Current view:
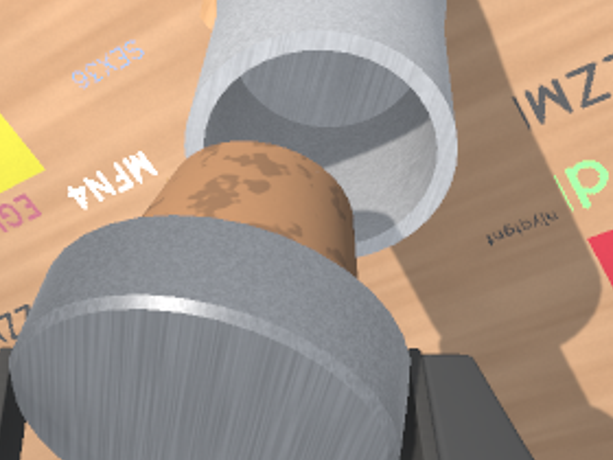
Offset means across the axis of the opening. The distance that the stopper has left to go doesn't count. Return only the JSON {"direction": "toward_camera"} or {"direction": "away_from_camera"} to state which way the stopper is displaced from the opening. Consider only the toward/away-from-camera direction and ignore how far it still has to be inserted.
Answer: {"direction": "away_from_camera"}
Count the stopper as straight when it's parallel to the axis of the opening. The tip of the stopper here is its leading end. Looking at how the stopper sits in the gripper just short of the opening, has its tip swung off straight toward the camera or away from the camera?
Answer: Its tip has swung 9.8° toward the camera.
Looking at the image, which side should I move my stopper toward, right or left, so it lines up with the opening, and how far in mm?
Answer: Right, 7.2 mm
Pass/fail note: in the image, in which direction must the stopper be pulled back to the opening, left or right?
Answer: Right
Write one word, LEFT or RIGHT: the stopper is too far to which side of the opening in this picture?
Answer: LEFT
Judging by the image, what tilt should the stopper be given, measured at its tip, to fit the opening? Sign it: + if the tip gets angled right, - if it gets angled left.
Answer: -5.9°
